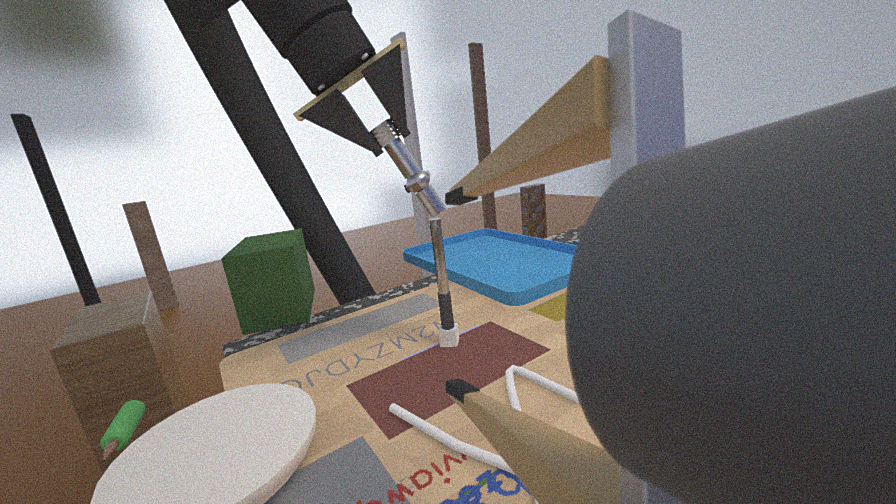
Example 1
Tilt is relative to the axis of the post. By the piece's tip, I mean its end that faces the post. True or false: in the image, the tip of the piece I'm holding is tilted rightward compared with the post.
True
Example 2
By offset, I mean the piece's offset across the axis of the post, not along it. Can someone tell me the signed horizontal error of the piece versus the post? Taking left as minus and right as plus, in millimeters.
+3.6 mm
